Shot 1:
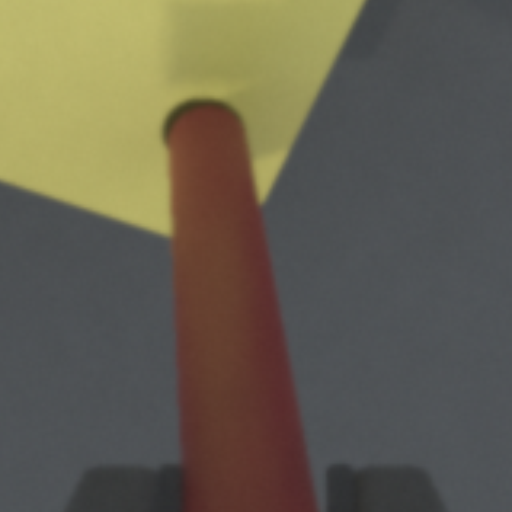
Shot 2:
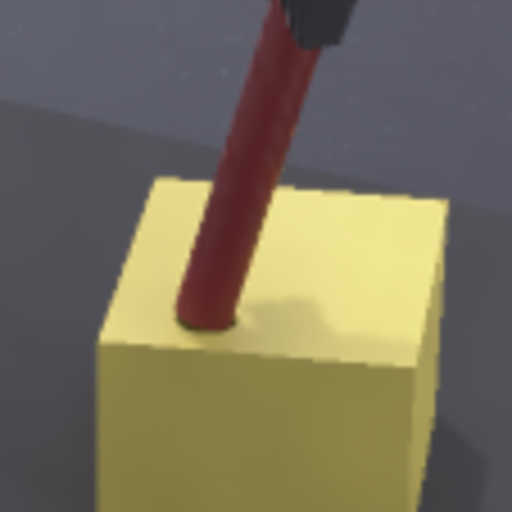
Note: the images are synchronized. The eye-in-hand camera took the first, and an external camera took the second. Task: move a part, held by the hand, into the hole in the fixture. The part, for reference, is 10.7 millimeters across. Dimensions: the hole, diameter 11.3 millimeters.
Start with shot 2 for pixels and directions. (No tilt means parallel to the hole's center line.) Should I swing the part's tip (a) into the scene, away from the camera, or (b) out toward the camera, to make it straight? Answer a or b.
b

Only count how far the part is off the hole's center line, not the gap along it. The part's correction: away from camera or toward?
Away from the camera.

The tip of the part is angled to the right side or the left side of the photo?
It is angled to the left side.
